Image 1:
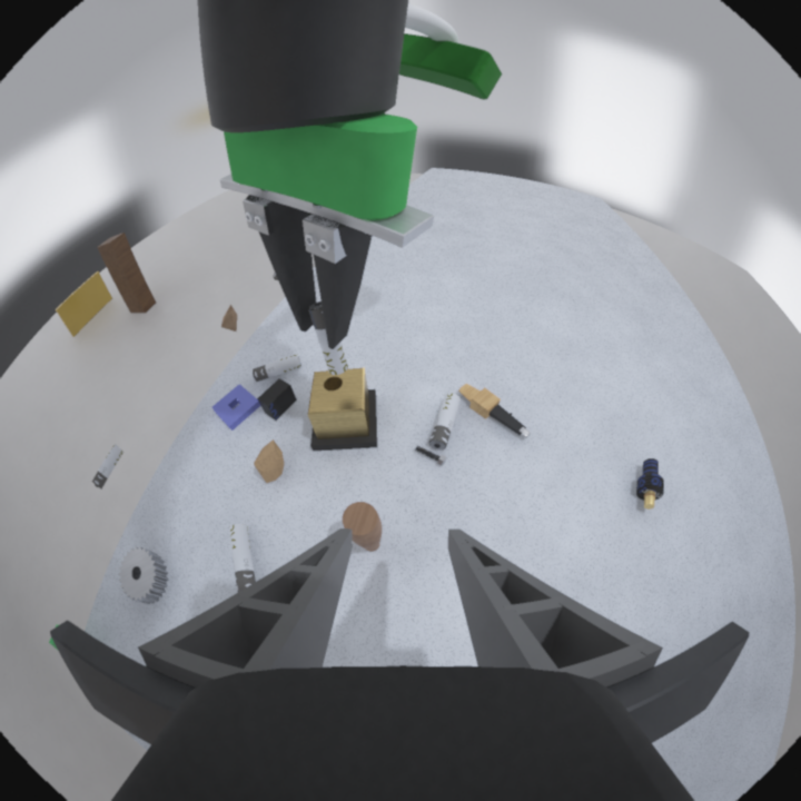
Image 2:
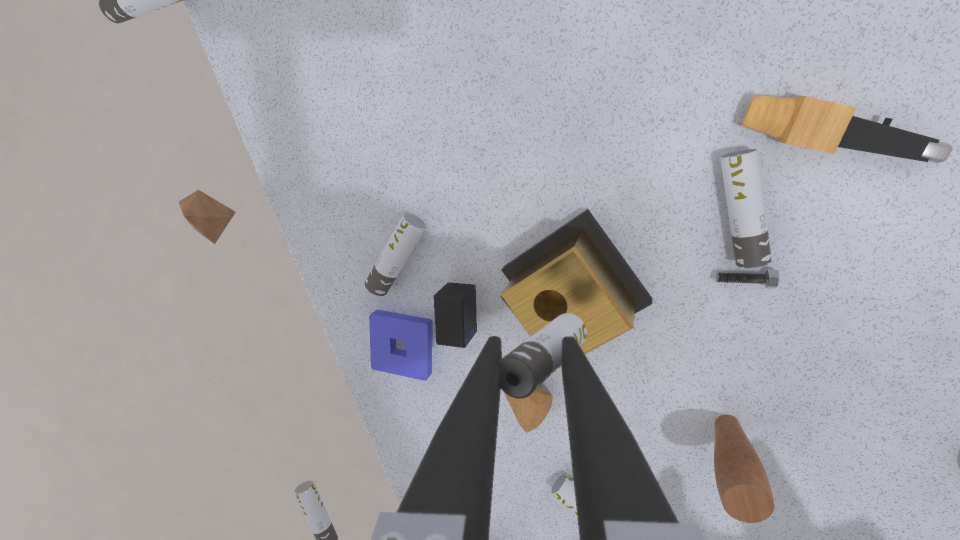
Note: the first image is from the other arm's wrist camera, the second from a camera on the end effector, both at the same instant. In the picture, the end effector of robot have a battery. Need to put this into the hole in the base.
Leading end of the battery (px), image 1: [338, 369]
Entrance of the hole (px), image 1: [333, 383]
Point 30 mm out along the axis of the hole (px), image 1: [325, 355]
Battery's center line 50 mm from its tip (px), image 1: [318, 304]
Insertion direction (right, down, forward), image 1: [0.03, 0.62, 0.78]
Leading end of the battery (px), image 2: [569, 330]
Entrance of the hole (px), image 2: [550, 305]
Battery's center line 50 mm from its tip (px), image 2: [514, 377]
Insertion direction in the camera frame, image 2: [0.30, -0.30, 0.90]
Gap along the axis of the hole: 0.0220 m
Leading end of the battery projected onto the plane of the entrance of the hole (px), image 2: [576, 309]
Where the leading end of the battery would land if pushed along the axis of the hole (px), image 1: [343, 390]
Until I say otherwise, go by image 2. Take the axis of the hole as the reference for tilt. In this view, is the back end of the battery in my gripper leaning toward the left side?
Yes
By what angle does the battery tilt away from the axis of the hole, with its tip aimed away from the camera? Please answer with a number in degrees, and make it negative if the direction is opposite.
1
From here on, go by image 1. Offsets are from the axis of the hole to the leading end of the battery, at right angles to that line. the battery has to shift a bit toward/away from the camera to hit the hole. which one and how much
away, 9.5 mm
